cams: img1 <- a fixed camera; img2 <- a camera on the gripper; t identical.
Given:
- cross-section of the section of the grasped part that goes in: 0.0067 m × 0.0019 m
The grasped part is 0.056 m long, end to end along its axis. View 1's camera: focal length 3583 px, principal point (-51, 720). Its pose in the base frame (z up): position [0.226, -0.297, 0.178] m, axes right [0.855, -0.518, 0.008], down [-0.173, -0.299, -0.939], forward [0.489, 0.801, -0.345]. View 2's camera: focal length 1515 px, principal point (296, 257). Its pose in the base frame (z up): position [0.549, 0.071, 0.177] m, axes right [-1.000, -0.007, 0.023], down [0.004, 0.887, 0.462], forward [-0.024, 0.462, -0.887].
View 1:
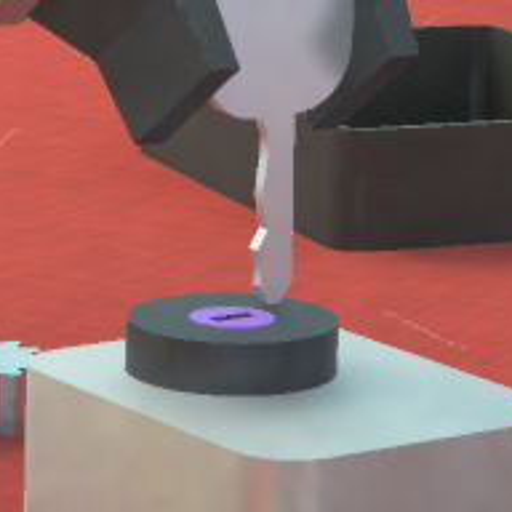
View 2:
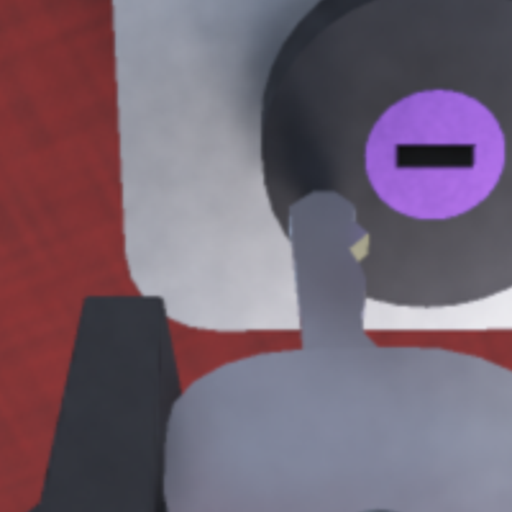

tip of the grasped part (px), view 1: (269, 302)
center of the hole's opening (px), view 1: (232, 317)
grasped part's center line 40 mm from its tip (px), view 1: (273, 36)
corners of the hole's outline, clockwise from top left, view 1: (207, 318), (247, 312), (257, 316), (217, 321)
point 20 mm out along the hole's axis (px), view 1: (237, 184)
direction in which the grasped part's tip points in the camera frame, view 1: [0.02, 0.93, 0.36]
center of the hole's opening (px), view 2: (435, 155)
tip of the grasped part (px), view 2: (323, 201)
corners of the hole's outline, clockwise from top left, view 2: (395, 143), (475, 143), (473, 168), (394, 168)
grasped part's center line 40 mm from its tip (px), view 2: (364, 452)
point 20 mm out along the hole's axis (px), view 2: (461, 257)
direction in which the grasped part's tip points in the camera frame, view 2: [-0.05, -0.46, 0.88]
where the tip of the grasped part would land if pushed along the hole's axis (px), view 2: (323, 200)
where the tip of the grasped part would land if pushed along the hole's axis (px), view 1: (269, 303)

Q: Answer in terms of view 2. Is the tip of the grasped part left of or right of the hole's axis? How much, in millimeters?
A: left, 10.7 mm

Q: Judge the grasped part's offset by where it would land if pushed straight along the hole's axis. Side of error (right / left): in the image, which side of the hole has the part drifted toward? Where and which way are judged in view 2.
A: Left

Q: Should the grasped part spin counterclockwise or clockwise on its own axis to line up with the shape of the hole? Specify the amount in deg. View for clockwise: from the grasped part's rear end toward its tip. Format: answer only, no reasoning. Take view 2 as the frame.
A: 0 degrees

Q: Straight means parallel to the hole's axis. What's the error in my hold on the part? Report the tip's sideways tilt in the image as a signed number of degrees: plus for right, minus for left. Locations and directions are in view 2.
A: -2°

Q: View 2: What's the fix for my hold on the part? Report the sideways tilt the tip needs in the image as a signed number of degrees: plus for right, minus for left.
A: 2°

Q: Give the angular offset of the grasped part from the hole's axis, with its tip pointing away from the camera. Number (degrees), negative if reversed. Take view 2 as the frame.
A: 0

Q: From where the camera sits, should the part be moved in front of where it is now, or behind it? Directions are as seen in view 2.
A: in front

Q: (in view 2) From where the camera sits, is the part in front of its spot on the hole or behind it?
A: behind

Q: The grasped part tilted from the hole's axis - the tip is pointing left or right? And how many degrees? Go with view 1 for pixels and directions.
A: right, 1 degree

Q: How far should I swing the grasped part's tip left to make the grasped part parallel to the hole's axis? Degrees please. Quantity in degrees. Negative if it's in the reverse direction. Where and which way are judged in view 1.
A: 1

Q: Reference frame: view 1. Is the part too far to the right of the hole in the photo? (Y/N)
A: Y

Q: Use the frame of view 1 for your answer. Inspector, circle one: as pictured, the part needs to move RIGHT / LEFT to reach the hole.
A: Left

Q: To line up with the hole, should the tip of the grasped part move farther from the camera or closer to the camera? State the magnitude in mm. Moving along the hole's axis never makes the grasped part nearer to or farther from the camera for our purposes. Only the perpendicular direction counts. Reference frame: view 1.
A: closer, 9.5 mm

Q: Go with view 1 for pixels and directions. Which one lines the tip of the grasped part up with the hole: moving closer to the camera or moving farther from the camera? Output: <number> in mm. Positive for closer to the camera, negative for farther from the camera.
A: 9.5
